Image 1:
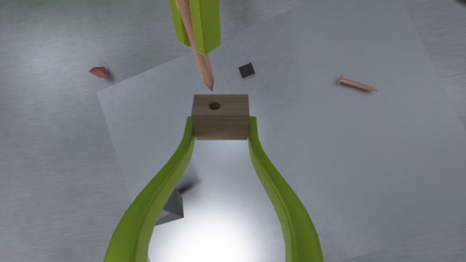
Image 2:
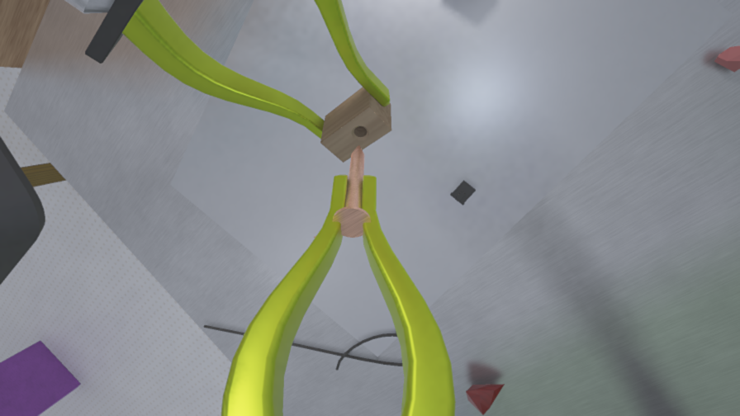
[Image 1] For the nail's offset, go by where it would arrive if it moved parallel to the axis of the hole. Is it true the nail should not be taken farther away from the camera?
No
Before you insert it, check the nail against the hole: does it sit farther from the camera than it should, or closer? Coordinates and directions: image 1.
Closer
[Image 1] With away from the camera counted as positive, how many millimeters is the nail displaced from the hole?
-1.0 mm
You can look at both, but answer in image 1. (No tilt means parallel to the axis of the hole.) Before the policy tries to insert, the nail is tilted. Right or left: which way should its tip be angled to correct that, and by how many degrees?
Left, 7 degrees
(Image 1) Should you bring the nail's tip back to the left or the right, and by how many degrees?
The left, 7°
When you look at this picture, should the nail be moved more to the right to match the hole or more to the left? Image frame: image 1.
right
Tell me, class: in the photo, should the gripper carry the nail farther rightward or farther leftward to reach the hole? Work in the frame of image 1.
It should carry it farther rightward.
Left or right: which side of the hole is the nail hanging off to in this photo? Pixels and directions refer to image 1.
left
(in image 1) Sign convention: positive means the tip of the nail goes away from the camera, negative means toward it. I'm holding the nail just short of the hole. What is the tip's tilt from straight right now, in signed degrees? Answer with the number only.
7
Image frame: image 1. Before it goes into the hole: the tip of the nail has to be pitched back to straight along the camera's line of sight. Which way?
Toward the lens
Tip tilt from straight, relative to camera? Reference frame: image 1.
7° away from the camera.
